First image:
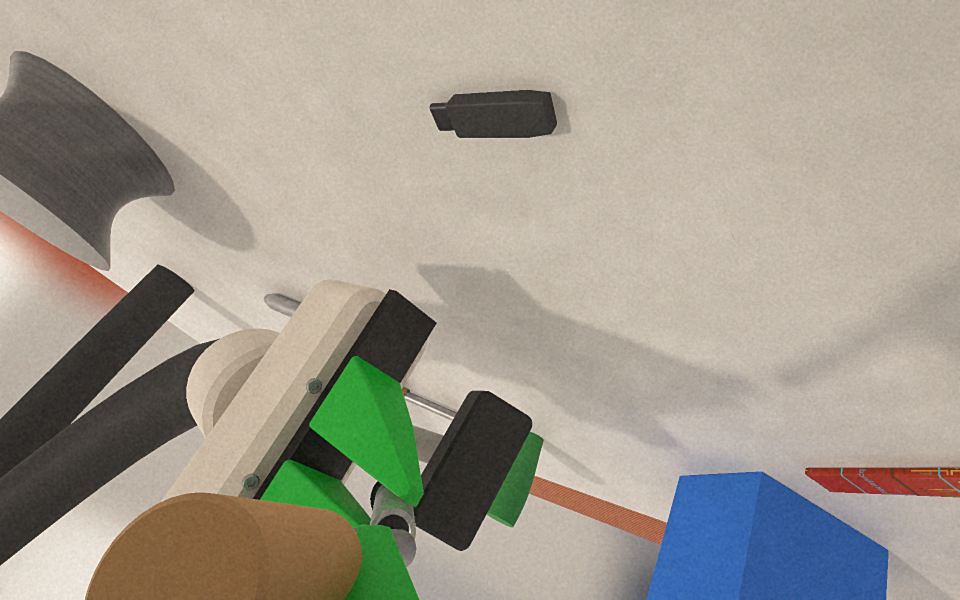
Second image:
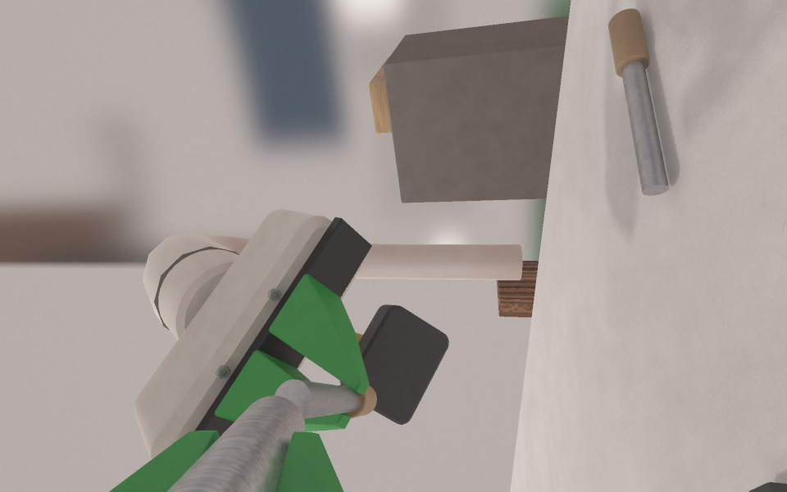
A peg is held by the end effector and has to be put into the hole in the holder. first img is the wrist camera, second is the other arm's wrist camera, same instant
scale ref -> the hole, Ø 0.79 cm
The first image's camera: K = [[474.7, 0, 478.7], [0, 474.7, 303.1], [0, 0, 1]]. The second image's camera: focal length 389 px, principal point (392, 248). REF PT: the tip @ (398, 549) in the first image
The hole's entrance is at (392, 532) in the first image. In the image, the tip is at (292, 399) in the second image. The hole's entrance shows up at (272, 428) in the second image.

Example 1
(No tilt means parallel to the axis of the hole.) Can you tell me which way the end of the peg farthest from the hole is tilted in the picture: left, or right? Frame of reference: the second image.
Right
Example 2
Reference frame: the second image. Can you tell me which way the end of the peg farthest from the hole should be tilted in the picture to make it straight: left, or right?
Left
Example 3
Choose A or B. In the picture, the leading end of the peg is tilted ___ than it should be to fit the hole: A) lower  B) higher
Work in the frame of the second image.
B
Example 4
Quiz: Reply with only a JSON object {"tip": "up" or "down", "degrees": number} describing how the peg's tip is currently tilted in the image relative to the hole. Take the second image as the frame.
{"tip": "up", "degrees": 17}
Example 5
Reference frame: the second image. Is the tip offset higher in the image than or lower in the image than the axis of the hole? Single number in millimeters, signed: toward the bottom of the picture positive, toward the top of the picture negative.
-1
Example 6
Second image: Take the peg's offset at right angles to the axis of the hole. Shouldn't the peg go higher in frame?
No
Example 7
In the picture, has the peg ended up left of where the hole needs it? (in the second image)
No
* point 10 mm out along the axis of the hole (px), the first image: (392, 547)
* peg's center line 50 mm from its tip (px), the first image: (322, 563)
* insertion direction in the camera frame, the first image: [-0.17, 0.17, 0.97]
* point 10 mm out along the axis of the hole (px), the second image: (286, 408)
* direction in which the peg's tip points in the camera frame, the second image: [-0.11, -0.36, -0.93]
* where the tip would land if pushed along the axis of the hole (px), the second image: (276, 422)
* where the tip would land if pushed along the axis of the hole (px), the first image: (398, 532)
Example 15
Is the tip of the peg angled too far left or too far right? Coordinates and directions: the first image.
Too far right
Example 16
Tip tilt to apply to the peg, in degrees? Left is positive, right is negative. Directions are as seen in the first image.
+10°
